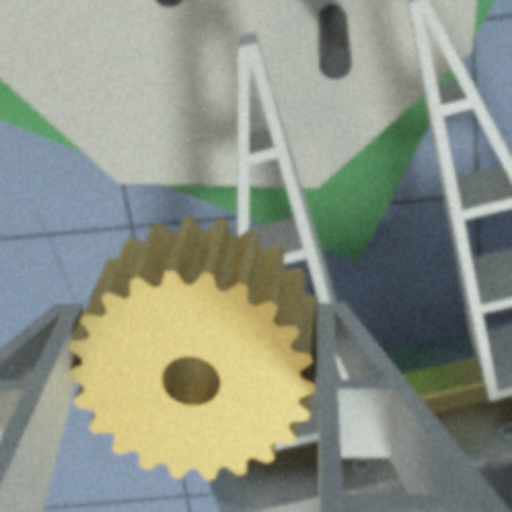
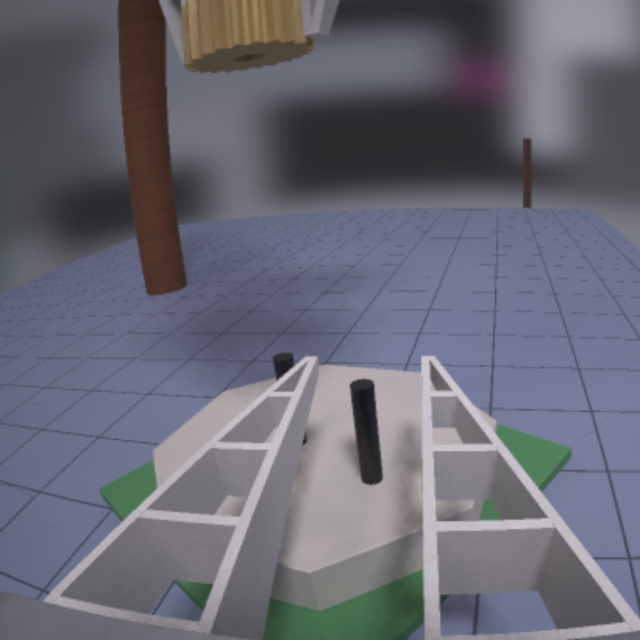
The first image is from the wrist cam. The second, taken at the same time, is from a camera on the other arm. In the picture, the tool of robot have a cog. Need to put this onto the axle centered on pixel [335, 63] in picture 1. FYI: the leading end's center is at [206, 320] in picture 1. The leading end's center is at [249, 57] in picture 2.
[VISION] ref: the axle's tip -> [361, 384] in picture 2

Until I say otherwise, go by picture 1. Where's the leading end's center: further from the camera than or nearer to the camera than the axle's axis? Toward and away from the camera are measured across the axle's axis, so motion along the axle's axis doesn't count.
further
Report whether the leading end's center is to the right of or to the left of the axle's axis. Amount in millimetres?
left, 18 mm
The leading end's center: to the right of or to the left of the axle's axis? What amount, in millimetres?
left, 18 mm
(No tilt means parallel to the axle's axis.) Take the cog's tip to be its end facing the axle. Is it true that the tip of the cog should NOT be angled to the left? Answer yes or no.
no
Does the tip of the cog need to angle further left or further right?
Further left
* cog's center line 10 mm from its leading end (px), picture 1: [195, 362]
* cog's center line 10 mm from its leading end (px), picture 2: [246, 17]
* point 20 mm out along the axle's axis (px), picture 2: [355, 311]
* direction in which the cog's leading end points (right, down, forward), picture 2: [0.08, 0.90, 0.42]
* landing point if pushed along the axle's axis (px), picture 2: [286, 391]
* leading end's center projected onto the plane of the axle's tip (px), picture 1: [240, 102]
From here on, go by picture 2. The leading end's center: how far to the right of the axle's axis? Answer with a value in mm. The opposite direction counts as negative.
-20
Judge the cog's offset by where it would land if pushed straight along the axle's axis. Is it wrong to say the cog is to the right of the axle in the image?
Yes
